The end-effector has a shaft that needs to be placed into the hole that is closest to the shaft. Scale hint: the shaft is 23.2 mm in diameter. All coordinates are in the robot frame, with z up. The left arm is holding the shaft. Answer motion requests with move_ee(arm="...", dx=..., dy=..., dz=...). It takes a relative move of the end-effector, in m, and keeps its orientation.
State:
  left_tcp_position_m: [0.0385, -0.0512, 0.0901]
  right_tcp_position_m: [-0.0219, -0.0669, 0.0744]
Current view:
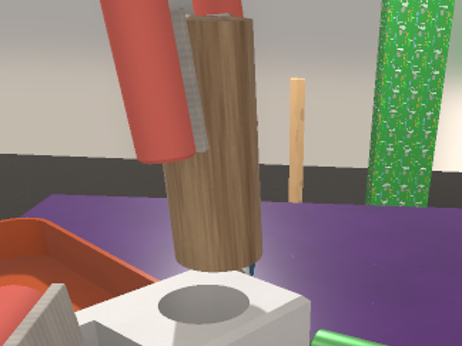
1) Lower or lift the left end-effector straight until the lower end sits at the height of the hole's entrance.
move_ee(arm="left", dx=0.0000, dy=0.0000, dz=-0.0111)
